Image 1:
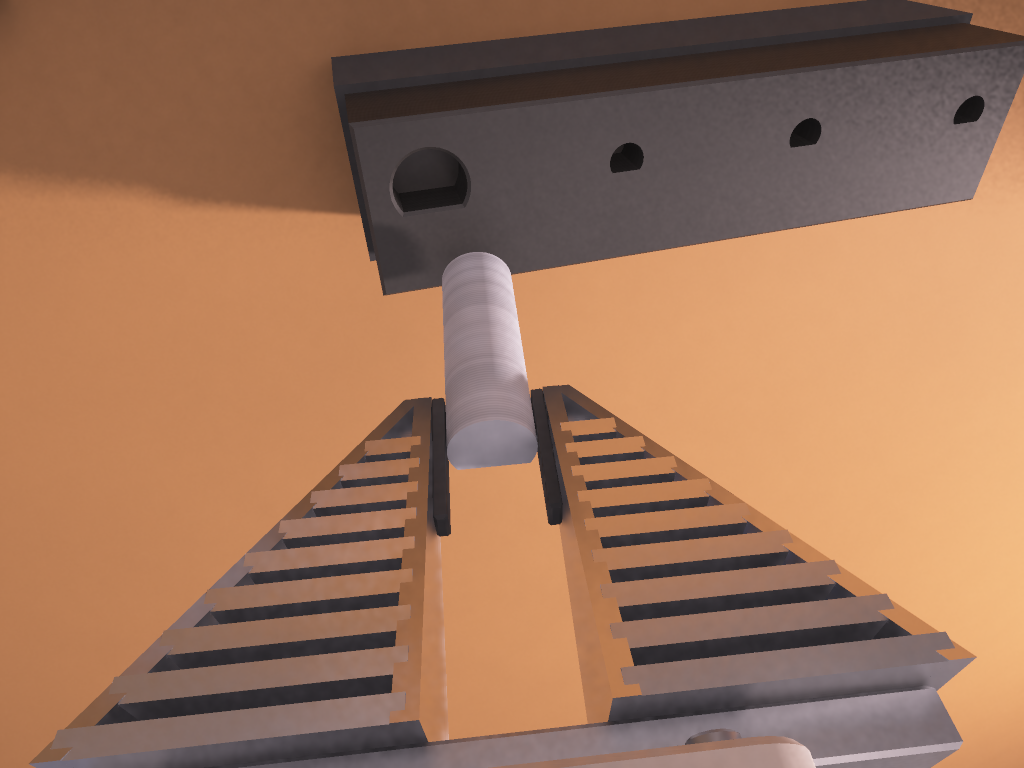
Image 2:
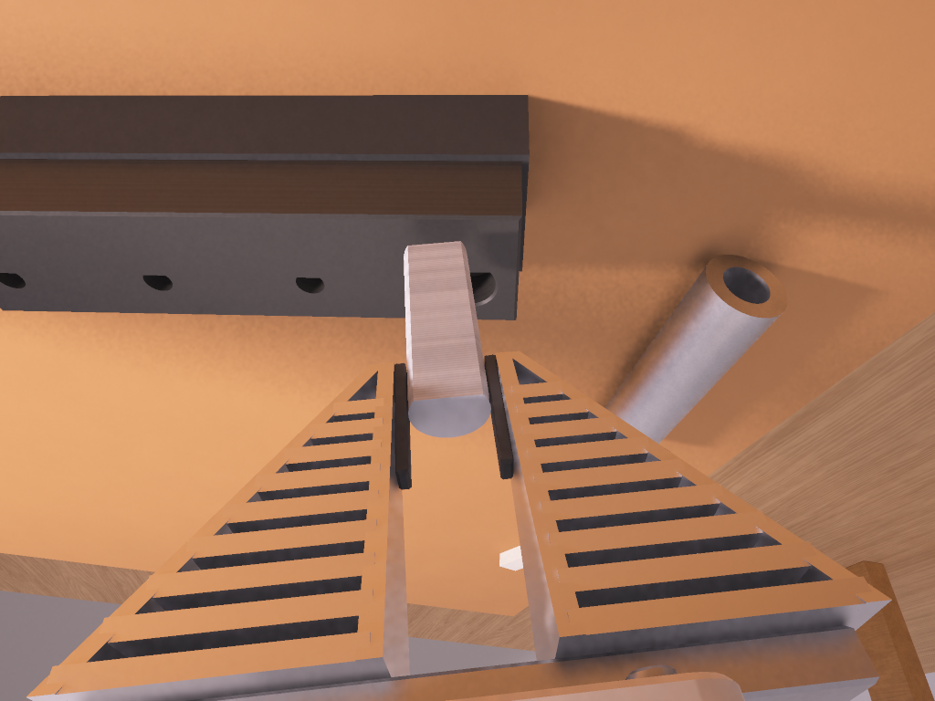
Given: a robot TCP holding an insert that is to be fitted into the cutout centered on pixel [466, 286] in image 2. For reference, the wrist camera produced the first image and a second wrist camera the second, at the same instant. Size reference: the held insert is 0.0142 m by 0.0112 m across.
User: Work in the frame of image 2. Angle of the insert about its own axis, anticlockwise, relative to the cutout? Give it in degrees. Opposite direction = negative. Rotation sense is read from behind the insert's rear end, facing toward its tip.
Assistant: 0.3
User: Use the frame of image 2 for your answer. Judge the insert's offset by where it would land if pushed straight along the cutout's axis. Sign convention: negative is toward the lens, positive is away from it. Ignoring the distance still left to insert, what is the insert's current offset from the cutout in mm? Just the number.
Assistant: -16.5
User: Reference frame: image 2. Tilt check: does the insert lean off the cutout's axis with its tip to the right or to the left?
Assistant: left
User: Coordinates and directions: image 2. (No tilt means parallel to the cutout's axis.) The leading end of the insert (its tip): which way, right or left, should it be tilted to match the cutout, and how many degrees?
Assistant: Right, 7.5°
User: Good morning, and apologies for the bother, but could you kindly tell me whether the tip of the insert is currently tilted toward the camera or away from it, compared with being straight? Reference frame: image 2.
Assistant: Away
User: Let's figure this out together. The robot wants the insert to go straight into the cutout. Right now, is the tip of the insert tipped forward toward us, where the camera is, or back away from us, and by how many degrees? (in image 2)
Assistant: Back away from us, 7.9 degrees.
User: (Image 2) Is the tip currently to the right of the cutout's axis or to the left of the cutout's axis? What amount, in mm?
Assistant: left, 8.0 mm
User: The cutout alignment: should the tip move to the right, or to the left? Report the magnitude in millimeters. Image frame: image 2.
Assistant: right, 8.0 mm
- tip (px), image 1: [476, 281]
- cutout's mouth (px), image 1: [430, 188]
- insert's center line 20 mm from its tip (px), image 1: [482, 346]
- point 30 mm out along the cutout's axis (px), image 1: [456, 256]
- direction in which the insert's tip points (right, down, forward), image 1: [-0.09, -0.71, 0.70]
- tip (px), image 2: [435, 258]
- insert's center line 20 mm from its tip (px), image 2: [441, 318]
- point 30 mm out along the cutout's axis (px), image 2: [460, 383]
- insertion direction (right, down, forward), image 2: [0.05, -0.79, 0.61]
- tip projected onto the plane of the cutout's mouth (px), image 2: [438, 233]
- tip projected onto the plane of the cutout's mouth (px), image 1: [469, 263]
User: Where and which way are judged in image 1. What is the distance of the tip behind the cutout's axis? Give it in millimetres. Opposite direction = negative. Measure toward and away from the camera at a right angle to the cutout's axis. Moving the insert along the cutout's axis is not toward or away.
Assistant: 18.3
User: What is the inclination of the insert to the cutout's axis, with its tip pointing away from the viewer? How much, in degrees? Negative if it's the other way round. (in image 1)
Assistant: -4.7
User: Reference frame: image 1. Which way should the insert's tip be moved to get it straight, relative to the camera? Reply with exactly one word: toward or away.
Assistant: away
